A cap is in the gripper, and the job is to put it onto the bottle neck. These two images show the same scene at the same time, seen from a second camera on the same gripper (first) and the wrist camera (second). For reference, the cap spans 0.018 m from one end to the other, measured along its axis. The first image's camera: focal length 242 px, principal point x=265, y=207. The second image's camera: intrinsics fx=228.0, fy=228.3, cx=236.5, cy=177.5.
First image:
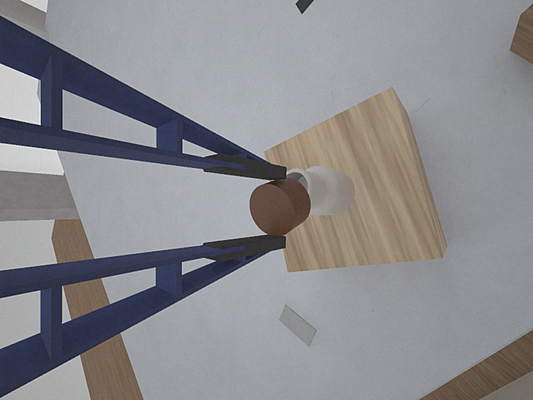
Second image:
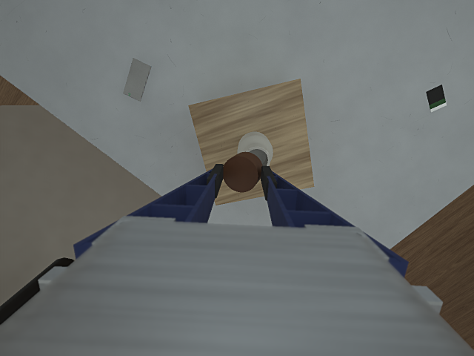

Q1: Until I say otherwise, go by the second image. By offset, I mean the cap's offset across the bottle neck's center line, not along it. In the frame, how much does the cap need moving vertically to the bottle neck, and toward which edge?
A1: 4.1 mm, toward the top edge

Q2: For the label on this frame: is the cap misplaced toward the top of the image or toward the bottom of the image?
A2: Bottom

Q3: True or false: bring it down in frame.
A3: False

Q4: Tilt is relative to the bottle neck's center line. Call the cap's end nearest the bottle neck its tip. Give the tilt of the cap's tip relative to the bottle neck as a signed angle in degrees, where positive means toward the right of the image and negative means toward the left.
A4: +17°

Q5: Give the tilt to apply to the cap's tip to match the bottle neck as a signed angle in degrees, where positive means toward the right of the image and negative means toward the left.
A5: -17°

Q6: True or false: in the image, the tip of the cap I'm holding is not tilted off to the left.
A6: True

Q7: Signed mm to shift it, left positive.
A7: -8.8 mm

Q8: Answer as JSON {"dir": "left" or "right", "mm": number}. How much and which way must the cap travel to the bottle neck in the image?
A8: {"dir": "right", "mm": 8.8}
